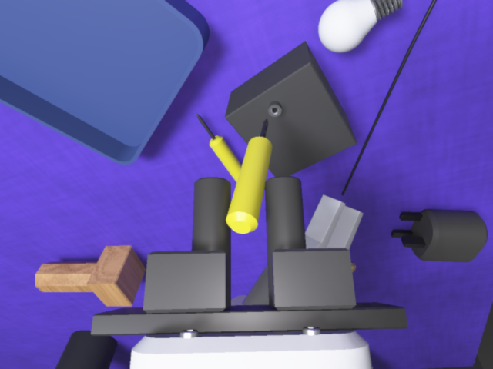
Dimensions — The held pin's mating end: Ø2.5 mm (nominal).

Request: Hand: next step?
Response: Tilt the held pin's tail end 6° right, pivoting on its tip. Shift the held pin 4 mm right. Then slide it straight in.
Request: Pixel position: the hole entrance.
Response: (274, 110)
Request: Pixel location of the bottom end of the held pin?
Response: (266, 118)
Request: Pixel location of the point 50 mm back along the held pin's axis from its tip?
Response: (250, 188)
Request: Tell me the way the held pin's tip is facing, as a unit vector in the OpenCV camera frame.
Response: [0.16, -0.68, 0.72]
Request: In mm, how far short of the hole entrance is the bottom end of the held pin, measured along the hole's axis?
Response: 8 mm
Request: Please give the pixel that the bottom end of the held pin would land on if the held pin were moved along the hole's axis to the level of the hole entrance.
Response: (267, 110)
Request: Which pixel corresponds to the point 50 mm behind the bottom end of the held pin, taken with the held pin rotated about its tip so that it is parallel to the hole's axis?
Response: (264, 187)
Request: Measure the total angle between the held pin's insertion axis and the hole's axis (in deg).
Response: 6°
